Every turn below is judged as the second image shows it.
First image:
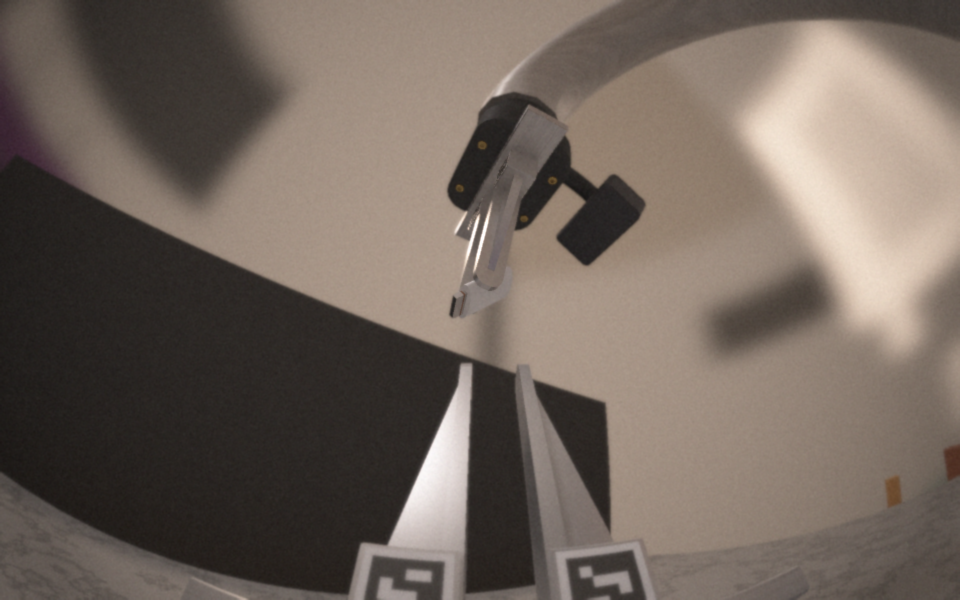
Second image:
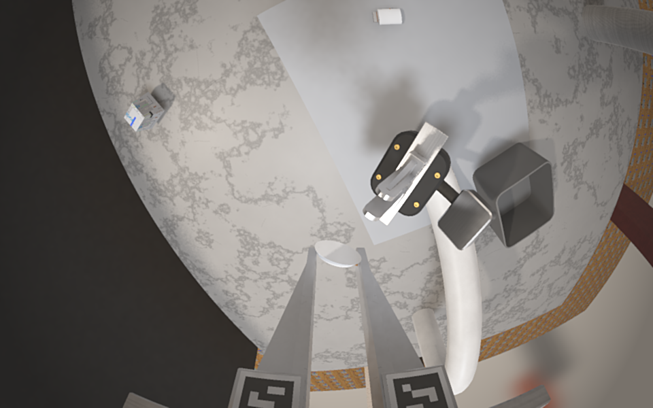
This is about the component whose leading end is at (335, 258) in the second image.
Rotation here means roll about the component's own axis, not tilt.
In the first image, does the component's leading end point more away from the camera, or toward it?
Toward
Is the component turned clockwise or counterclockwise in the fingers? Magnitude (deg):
Clockwise, 19°
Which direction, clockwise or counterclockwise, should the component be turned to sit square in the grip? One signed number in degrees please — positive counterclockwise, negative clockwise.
+19
